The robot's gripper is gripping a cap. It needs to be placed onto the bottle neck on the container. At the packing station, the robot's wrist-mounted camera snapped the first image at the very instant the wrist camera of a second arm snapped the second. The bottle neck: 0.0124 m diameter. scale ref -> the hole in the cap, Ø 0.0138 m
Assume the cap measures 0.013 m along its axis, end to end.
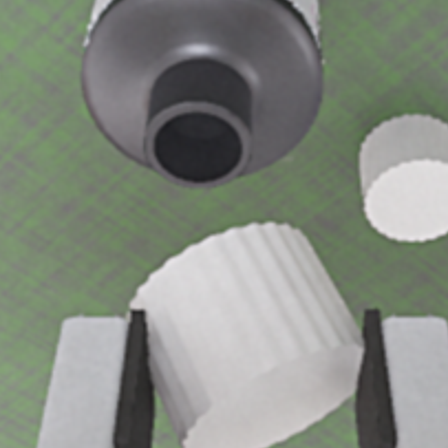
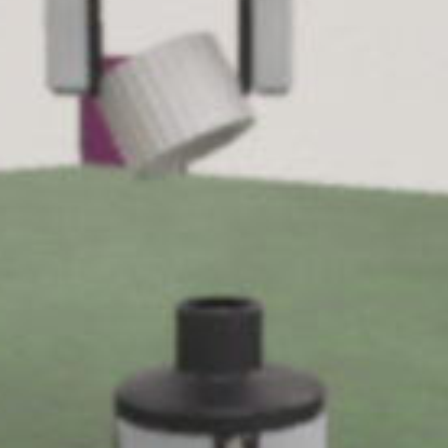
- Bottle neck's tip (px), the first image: (197, 148)
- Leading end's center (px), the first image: (219, 286)
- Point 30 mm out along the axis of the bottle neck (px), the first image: (182, 352)
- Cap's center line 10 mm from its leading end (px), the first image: (264, 373)
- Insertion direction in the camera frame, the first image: [0.00, -0.66, 0.75]
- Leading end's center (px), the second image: (196, 149)
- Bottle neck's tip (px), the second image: (218, 303)
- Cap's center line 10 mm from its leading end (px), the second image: (164, 86)
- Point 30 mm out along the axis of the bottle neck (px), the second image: (218, 89)
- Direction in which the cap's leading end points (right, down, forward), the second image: [0.44, 0.89, -0.10]
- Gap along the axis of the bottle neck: 22 mm
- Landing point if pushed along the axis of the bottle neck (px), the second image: (196, 303)
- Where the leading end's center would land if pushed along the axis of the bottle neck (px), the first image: (225, 147)

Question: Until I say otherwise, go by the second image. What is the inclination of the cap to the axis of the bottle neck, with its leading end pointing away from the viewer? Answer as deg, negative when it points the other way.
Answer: -15.1

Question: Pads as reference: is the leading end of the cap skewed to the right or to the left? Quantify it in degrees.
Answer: Right, 25.3°

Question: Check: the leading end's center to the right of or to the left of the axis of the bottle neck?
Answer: Left

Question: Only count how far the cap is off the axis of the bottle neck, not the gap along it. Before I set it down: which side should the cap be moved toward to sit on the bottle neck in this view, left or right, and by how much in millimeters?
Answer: Right, 3 millimeters

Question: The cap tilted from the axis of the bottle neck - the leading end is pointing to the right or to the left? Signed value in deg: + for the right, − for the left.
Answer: 25.8
